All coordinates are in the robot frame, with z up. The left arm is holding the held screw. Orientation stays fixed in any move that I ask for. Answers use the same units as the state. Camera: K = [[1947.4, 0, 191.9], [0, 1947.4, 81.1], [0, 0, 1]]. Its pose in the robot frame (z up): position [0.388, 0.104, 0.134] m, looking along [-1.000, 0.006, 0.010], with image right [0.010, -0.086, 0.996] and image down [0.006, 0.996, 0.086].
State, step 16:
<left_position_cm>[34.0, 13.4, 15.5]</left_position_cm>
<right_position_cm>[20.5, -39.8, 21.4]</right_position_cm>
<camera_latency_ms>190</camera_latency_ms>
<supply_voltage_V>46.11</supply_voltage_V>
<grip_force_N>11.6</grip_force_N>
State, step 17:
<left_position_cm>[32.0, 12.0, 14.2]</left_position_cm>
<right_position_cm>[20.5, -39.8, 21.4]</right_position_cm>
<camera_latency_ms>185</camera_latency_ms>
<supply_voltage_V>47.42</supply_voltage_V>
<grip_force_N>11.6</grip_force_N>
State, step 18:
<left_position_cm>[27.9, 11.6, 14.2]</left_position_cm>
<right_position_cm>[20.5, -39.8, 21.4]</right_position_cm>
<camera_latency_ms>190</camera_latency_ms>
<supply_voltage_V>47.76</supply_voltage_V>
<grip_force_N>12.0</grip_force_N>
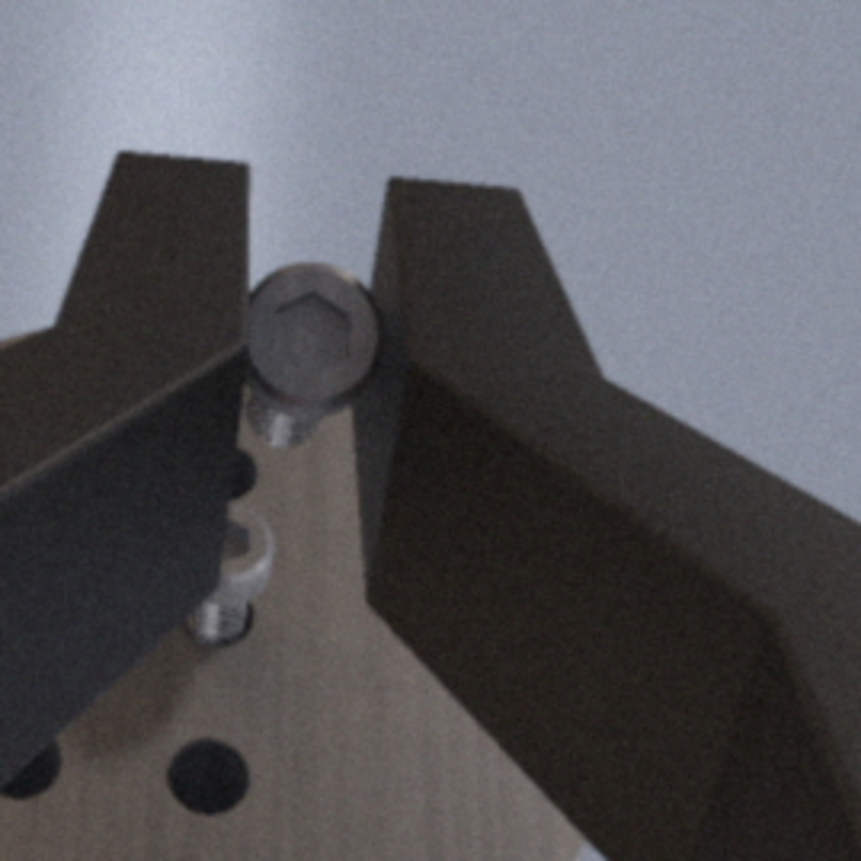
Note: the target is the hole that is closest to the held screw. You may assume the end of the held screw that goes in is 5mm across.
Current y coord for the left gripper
11.6
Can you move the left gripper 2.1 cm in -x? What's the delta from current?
[-2.1, 0.0, 0.0]
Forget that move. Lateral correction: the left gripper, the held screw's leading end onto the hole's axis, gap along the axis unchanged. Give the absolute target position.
[28.0, 11.7, 14.1]
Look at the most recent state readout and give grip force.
12.0 N
